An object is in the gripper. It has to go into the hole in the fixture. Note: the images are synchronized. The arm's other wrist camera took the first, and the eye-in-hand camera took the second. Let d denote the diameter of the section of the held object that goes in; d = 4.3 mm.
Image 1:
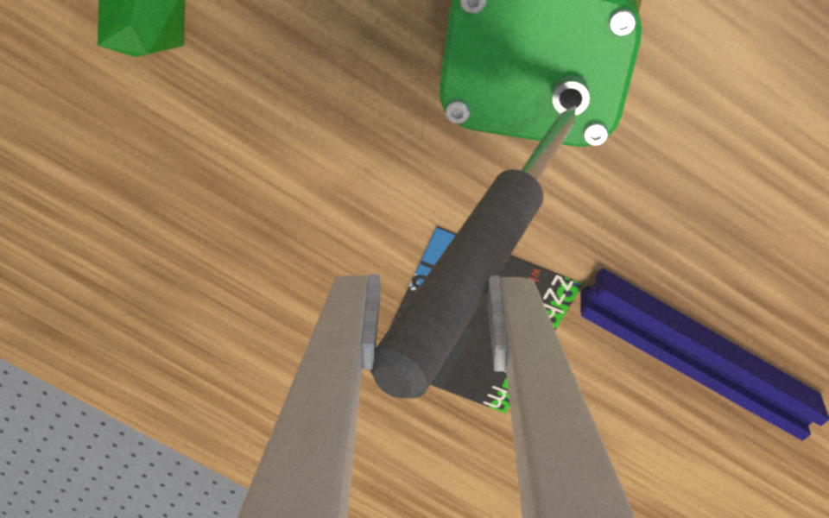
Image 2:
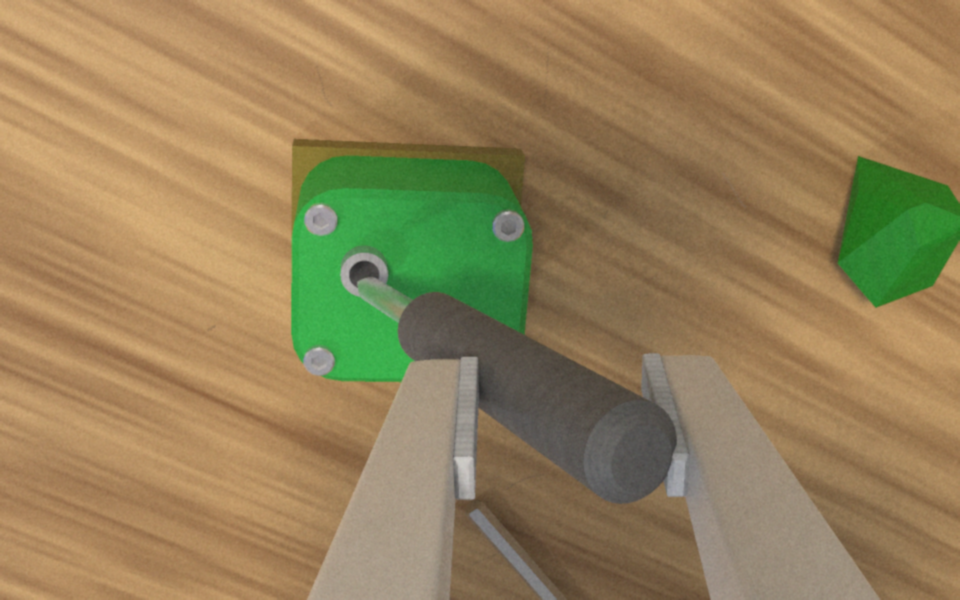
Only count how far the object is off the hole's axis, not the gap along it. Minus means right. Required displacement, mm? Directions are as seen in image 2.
-1.0 mm
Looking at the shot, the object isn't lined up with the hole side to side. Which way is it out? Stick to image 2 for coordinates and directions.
Left
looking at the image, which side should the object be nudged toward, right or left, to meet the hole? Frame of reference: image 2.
right
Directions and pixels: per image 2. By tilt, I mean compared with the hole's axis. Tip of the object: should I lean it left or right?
Right.
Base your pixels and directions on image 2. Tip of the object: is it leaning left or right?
Left.
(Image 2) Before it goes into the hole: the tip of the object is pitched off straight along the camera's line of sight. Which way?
Away from the lens
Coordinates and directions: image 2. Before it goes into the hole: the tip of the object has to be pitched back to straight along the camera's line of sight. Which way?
Toward the lens
